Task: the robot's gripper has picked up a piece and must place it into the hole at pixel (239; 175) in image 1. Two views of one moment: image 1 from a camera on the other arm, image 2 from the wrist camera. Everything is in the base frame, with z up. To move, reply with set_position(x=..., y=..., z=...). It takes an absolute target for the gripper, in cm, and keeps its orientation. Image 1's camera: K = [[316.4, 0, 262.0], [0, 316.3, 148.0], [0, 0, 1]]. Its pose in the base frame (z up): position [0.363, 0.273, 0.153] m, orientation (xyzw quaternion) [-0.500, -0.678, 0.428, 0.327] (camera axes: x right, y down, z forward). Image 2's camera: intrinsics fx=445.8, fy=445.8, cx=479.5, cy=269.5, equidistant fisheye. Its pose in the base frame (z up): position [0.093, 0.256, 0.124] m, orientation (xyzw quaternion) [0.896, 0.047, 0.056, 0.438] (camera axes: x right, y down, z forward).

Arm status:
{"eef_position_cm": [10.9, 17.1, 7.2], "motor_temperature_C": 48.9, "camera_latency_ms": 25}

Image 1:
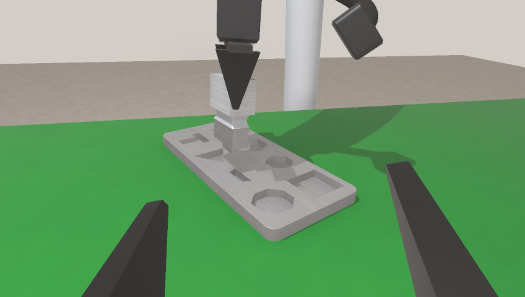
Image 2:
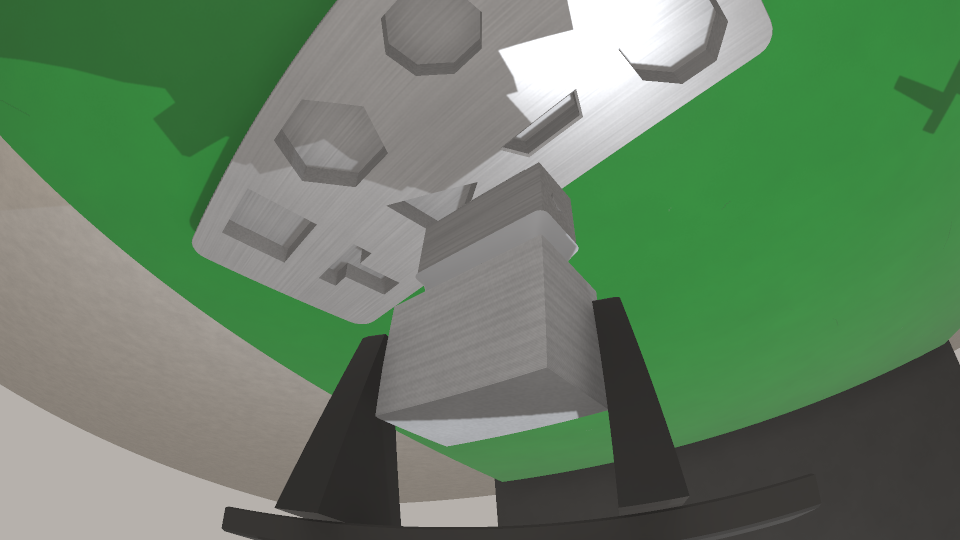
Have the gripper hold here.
set_position(x=10.9, y=17.1, z=7.2)
